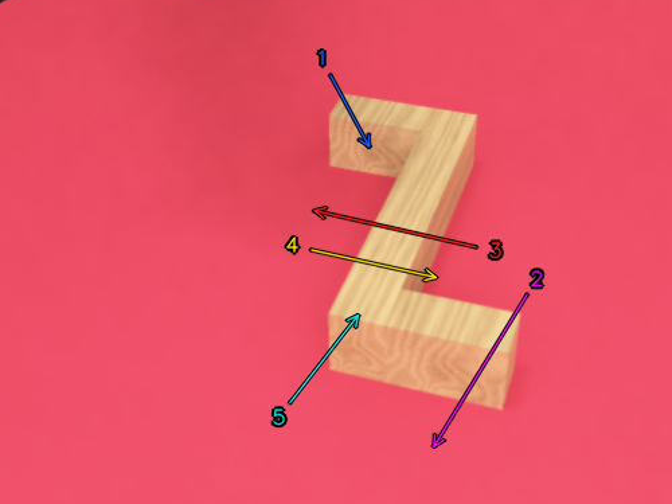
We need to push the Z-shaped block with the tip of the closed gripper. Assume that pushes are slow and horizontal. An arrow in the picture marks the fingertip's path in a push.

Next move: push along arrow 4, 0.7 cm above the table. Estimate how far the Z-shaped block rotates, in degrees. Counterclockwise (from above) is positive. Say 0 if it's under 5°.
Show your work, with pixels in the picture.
The push goes from (311, 249) to (435, 277).
In the picture, it goes mostly right.
The center of mass is at (411, 228). Projected to the push's height, it's at (410, 240).
The push's line passes below the center of mass.
Pushing right, below the center of mass, turns it counterclockwise.
Answer: 20
